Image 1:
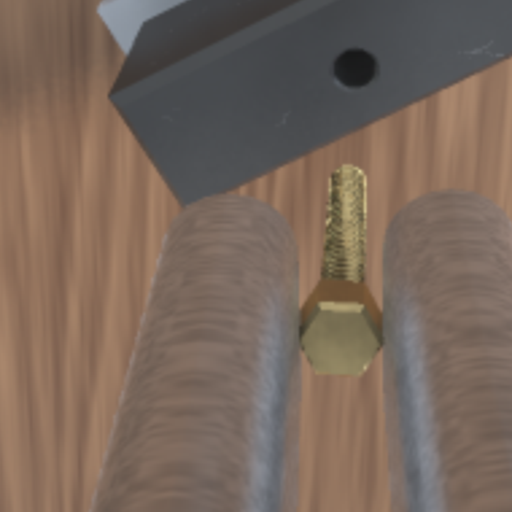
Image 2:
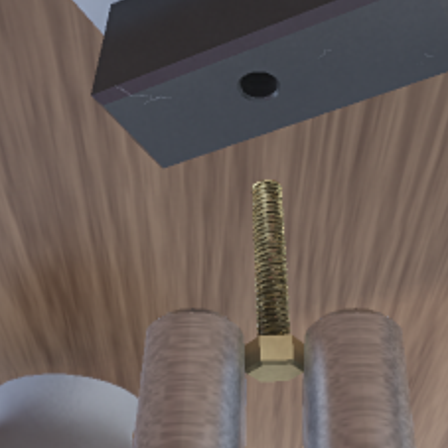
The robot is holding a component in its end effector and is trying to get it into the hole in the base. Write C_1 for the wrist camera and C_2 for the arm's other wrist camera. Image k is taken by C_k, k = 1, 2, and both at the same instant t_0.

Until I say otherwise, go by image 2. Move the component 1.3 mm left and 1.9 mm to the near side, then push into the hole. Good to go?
Not yet. That move goes the wrong way. Tilt the component's rear end 3° left and 7° to the near side, pivoting on its tip. Move the component 1.3 mm left and 1.9 mm to the far side. Then push it straight in.
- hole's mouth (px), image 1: (355, 70)
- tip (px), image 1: (348, 181)
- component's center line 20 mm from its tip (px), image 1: (341, 307)
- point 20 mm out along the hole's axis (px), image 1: (360, 165)
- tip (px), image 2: (266, 186)
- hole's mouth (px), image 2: (258, 87)
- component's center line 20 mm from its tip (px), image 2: (274, 337)
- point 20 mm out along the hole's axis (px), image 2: (256, 195)
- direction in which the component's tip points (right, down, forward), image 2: [-0.05, -0.79, 0.61]
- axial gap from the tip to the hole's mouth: 20.0 mm
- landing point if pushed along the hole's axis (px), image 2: (267, 77)
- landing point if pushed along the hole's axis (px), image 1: (345, 83)
